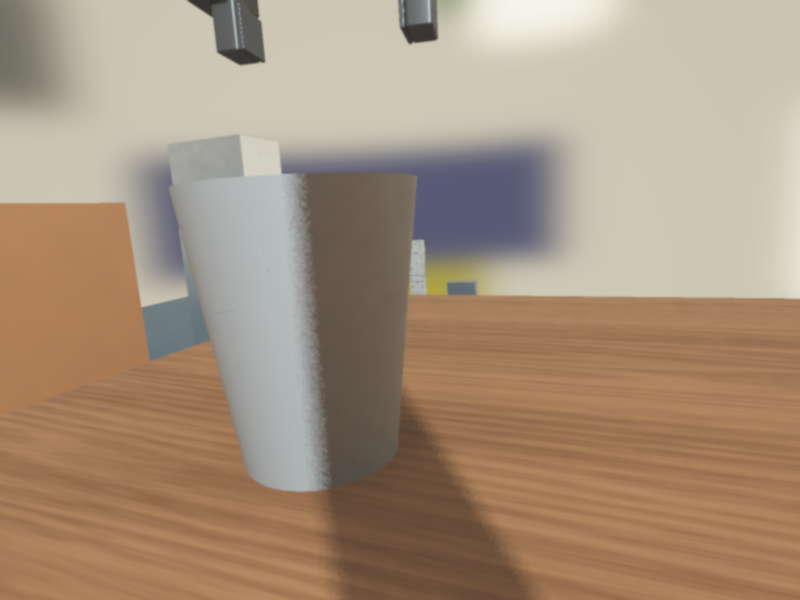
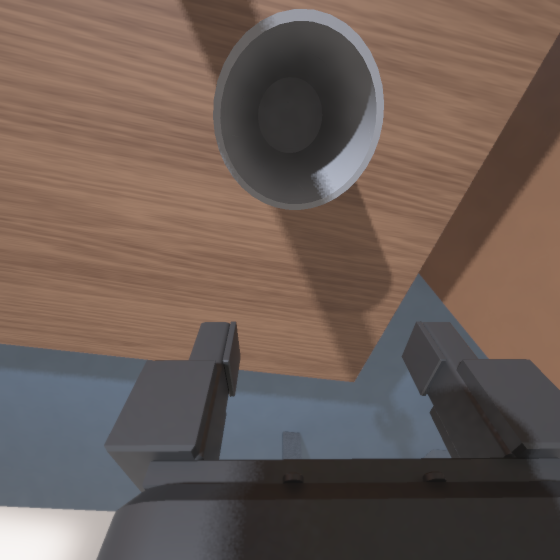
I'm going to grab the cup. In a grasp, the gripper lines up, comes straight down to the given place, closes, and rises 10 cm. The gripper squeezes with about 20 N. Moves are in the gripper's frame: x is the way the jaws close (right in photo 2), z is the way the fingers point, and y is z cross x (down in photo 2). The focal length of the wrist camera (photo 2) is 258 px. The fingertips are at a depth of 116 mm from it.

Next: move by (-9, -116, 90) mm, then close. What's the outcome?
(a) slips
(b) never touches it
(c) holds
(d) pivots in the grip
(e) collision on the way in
a

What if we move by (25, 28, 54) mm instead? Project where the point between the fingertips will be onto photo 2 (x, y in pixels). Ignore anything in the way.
(345, 308)

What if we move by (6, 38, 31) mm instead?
(319, 343)

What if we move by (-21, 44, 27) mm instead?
(277, 354)
